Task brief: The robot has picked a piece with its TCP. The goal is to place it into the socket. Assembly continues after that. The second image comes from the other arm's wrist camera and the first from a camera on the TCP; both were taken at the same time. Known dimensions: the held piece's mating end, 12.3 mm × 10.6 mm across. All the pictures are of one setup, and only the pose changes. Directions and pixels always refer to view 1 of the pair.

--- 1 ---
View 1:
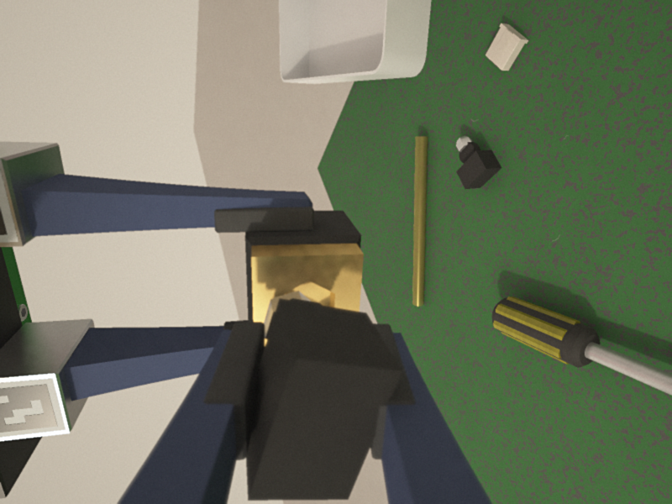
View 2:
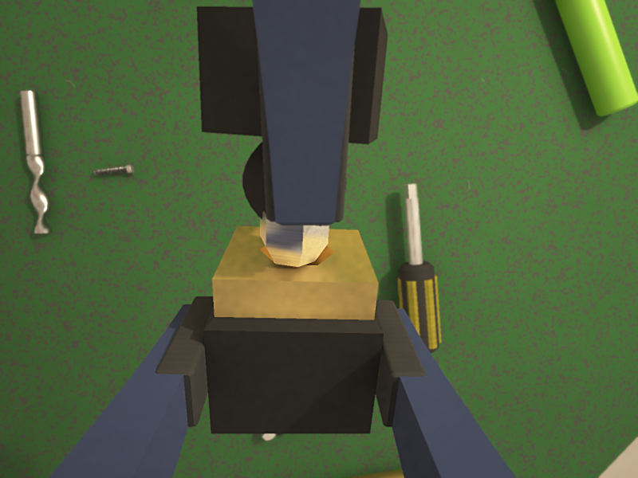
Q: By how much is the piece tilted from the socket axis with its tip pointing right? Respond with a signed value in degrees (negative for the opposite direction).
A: -3

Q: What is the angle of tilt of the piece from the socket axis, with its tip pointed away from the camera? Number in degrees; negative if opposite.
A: -1

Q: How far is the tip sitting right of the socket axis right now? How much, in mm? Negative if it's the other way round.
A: -4.1
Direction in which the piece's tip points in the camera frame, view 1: [-0.25, -0.36, 0.90]

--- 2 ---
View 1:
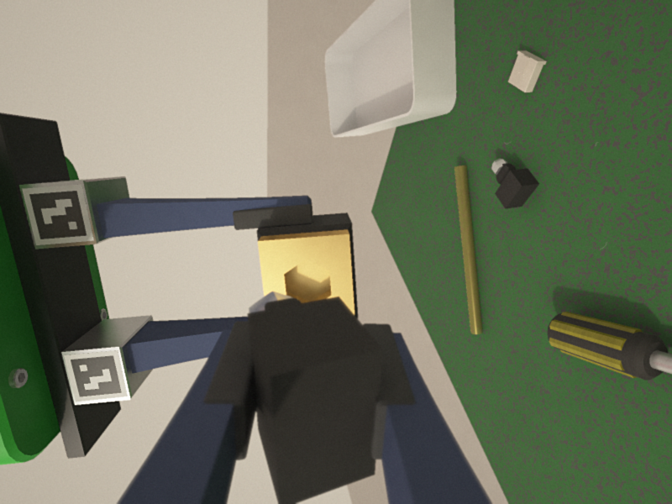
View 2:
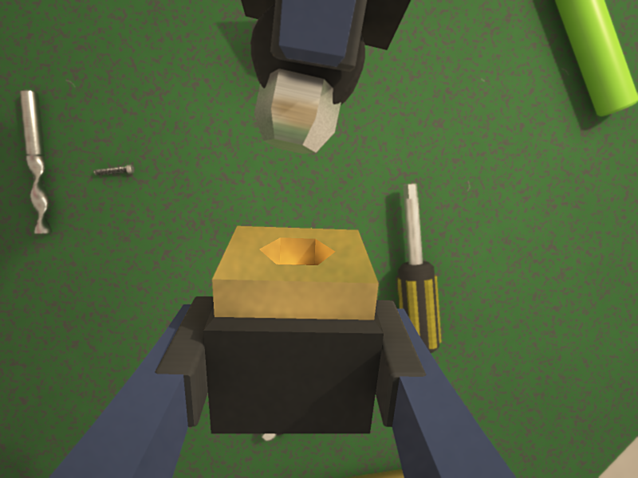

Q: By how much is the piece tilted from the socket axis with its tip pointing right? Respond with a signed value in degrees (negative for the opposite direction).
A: -21

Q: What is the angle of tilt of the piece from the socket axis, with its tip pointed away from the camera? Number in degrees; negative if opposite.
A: -4

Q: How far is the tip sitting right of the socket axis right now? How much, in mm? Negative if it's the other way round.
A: -7.6
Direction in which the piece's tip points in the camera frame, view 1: [-0.37, -0.35, 0.86]

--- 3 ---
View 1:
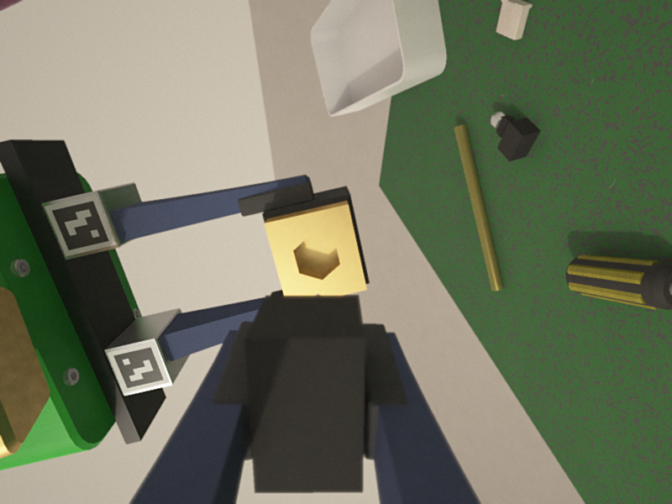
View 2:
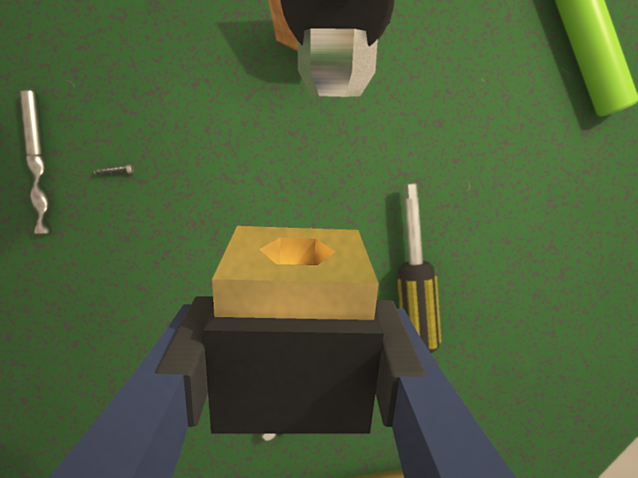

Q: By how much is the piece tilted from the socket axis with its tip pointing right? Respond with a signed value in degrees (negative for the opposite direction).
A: 2

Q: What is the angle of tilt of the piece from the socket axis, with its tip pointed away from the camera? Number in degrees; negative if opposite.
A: 1

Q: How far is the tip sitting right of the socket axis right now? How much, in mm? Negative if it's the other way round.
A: 1.4
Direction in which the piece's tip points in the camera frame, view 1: [0.00, -0.24, 0.97]

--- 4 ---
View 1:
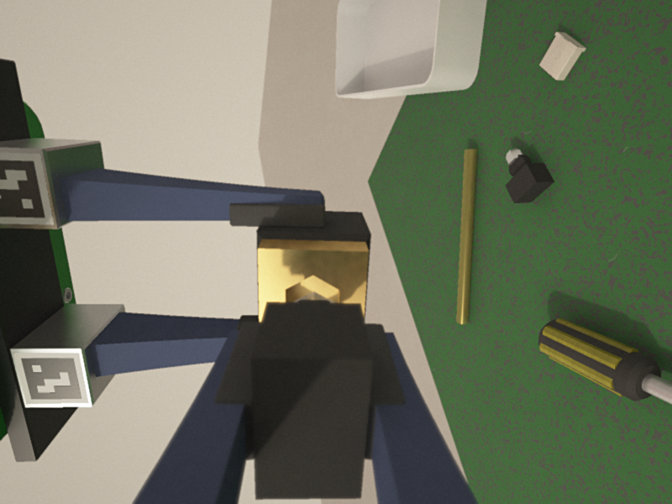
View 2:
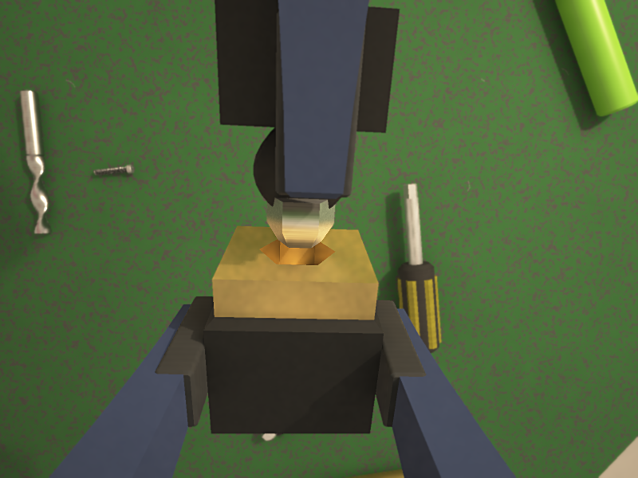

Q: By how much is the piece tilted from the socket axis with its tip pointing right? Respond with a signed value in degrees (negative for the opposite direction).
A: 0

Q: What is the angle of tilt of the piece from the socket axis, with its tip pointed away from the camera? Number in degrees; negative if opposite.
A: 0

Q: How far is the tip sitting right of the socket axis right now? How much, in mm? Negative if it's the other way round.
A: 0.4
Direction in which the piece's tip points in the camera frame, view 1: [-0.05, -0.33, 0.94]
